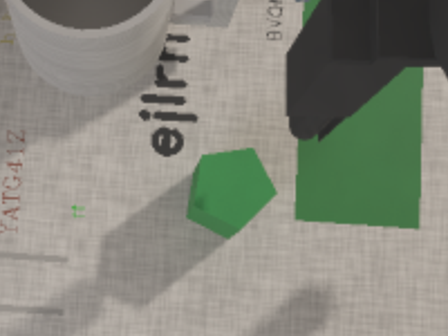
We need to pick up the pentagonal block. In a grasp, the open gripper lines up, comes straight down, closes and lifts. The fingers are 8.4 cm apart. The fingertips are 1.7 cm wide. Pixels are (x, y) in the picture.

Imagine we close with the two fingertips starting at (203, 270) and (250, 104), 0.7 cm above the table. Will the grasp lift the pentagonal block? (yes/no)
yes
